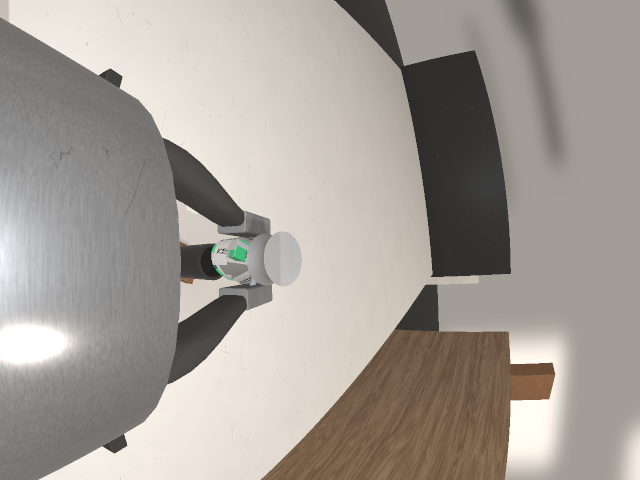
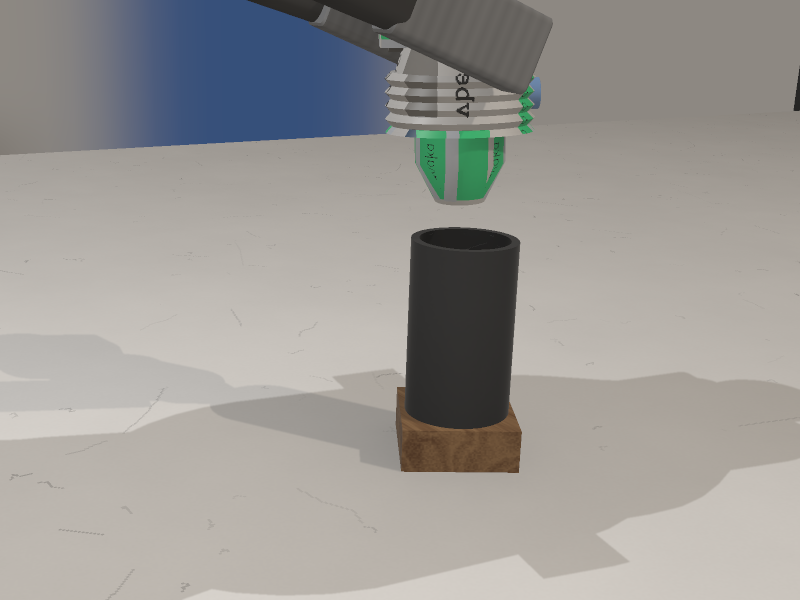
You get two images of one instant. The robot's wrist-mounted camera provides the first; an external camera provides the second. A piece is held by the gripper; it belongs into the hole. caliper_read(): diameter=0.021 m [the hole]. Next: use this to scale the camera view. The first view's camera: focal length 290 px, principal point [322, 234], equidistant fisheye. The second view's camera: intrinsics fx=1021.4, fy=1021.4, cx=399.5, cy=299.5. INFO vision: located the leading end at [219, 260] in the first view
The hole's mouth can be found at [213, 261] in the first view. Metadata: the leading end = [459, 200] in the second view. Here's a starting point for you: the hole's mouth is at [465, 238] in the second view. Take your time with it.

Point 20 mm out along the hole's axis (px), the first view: [232, 261]
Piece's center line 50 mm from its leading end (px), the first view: [272, 259]
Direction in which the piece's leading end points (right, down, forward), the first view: [-0.81, 0.08, 0.58]
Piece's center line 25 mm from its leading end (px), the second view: [460, 87]
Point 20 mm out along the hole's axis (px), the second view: [470, 150]
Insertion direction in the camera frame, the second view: [-0.04, 0.96, 0.28]
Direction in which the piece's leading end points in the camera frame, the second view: [0.01, 0.95, 0.30]
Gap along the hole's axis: 9 mm
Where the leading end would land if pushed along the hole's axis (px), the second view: [457, 238]
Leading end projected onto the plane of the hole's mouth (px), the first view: [211, 260]

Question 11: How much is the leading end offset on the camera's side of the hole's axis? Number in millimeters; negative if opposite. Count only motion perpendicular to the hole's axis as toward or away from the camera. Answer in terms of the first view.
2

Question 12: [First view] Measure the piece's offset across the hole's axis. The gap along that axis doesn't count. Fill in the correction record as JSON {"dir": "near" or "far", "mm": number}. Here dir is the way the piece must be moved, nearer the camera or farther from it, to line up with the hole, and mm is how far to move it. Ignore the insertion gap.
{"dir": "far", "mm": 2}

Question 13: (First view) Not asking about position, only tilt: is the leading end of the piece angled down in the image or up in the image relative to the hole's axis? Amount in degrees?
0°

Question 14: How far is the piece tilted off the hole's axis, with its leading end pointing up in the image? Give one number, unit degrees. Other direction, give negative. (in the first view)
0

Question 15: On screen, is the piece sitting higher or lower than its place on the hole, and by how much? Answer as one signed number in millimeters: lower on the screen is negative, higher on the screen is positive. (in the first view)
+1 mm

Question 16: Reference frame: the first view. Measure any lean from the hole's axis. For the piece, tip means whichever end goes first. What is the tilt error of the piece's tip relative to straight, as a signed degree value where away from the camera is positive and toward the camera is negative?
+3°

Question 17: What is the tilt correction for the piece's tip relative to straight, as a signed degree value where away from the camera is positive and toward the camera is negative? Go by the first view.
-3°
